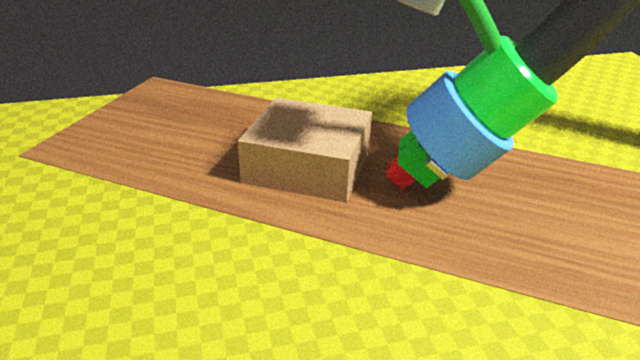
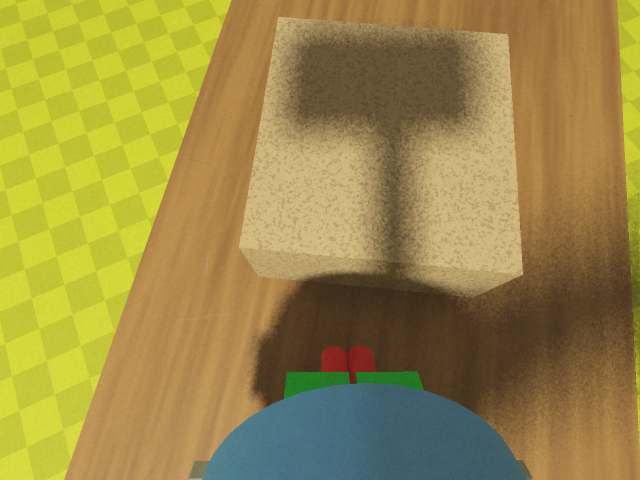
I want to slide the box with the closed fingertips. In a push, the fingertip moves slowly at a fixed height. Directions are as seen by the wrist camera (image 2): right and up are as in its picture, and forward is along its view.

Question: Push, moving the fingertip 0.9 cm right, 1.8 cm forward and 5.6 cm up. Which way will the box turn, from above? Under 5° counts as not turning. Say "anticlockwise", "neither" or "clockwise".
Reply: neither

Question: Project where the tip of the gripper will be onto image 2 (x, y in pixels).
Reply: [365, 226]

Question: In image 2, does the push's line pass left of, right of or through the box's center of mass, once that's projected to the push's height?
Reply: Through it
